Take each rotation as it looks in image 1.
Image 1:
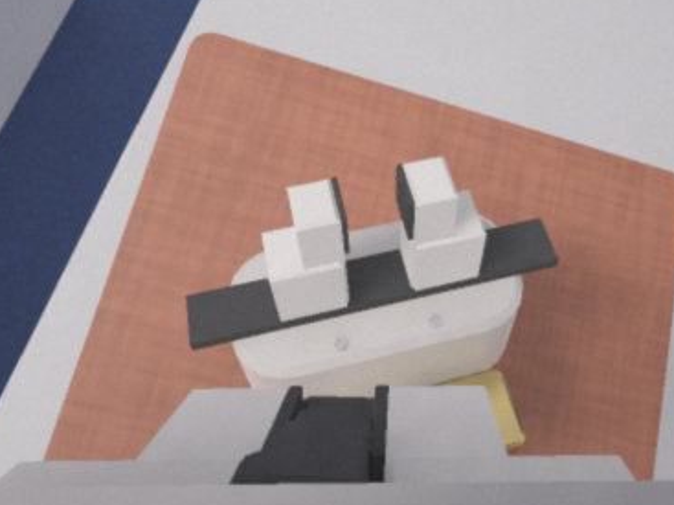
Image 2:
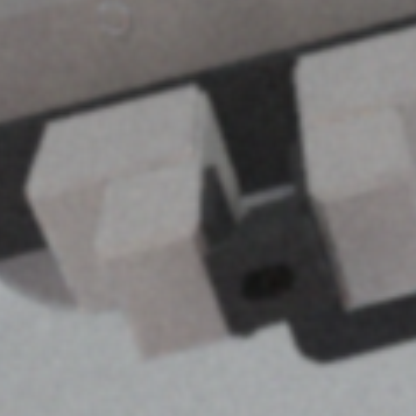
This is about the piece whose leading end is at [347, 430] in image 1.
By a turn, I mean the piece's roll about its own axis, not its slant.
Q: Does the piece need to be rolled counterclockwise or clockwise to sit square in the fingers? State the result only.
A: counterclockwise
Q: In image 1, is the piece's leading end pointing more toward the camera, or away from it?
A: away
